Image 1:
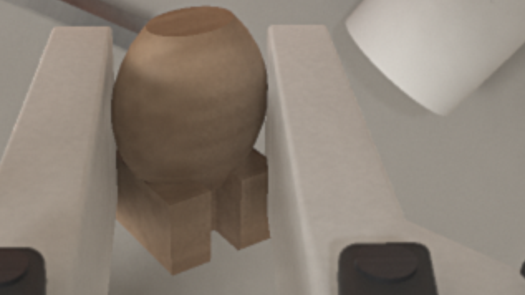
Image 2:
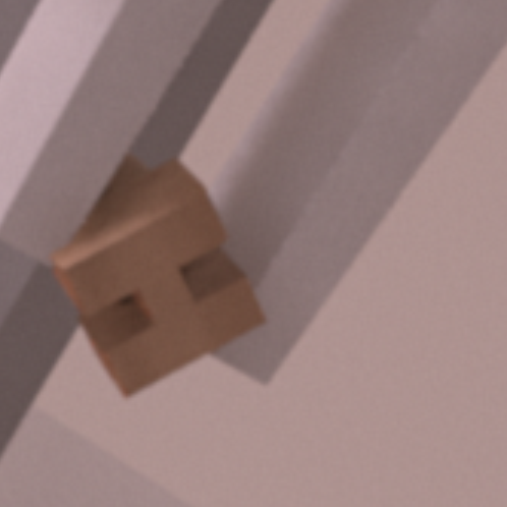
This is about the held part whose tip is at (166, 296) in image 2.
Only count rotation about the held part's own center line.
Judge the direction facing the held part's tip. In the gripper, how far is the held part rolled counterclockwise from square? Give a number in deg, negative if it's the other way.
-32

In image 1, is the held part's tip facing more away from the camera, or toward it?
away
